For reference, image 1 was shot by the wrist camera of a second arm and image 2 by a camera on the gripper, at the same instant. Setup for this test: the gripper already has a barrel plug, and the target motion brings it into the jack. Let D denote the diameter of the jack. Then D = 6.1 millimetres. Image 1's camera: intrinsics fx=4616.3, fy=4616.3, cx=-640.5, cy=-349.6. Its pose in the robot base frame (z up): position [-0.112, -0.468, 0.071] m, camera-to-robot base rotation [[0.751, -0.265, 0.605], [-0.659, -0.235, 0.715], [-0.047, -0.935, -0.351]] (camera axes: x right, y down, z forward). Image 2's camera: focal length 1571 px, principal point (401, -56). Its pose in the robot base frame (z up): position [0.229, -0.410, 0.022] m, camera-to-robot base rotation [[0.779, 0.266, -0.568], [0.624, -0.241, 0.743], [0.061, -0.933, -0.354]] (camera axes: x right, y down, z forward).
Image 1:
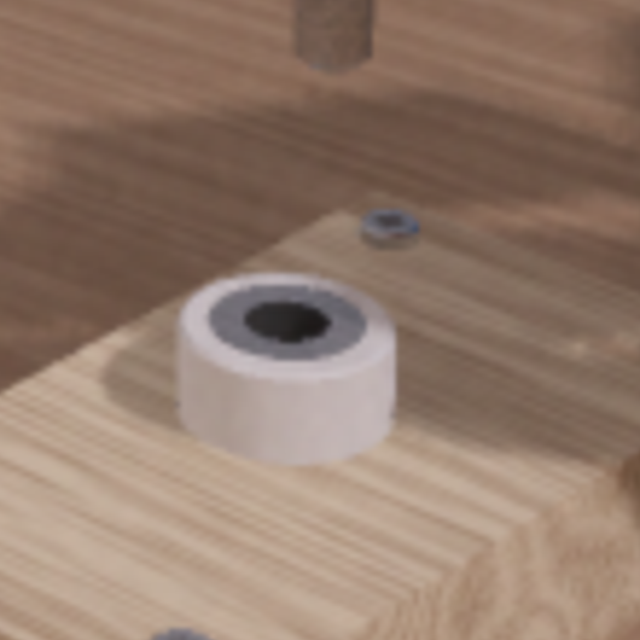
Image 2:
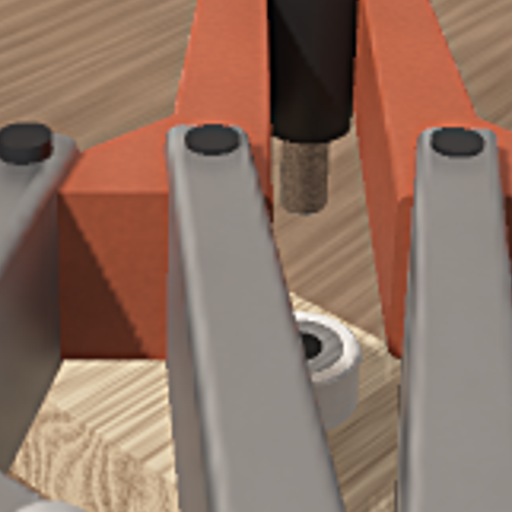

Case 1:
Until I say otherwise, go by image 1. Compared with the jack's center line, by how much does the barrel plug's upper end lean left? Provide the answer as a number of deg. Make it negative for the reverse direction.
0

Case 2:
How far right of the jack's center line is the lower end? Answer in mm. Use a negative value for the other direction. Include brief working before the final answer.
Lower end at (332, 60), jack at (286, 322)
Gap along the axis ≈ 20.8 mm
Pushed straight in, it lands at (324, 324)
Its miss has a component of 37.6 px right
Scale that way ≈ 14.33 px/mm
Offset = 37.6 / 14.33 = 2.6 mm
Final answer: 2.6
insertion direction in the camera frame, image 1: [0.05, 0.94, 0.35]
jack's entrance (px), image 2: (297, 346)
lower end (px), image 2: (302, 208)
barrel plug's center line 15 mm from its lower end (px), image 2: (308, 91)
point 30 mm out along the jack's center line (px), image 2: (307, 126)
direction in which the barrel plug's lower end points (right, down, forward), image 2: [-0.06, 0.93, 0.35]
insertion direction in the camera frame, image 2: [-0.06, 0.93, 0.35]
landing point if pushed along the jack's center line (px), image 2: (296, 359)
